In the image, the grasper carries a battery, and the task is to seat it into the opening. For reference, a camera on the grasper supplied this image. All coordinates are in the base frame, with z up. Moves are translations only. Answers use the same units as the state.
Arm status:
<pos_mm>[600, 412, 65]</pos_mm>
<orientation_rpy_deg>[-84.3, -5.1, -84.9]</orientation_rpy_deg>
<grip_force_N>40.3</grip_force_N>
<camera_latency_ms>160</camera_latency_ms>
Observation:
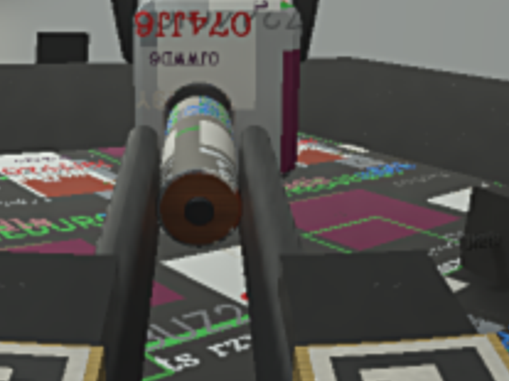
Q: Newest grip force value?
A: 40.3 N
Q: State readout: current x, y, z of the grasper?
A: [600, 412, 65]
